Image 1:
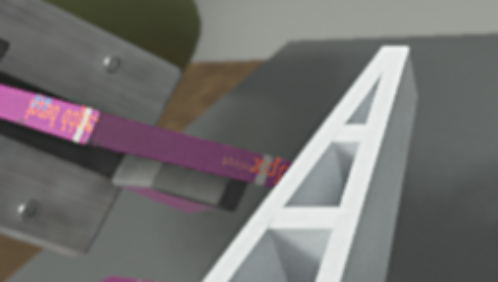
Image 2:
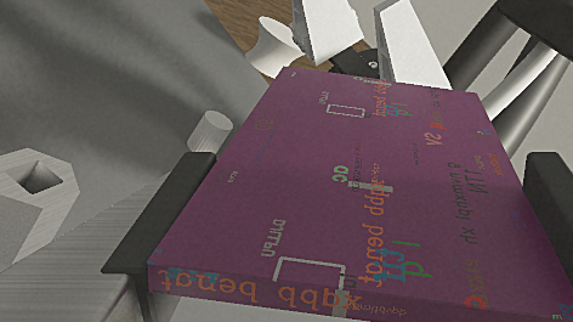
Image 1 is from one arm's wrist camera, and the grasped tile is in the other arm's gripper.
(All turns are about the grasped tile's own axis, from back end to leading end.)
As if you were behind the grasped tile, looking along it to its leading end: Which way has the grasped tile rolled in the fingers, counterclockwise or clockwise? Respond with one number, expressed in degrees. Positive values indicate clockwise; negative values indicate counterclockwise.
8
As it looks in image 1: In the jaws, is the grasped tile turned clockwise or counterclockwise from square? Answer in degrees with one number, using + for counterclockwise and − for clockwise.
8
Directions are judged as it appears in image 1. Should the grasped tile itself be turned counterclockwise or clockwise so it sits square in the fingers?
Clockwise
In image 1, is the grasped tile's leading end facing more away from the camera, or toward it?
Toward
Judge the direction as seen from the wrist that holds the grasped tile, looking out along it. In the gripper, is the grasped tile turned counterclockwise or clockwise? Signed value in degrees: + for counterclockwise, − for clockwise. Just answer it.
-8
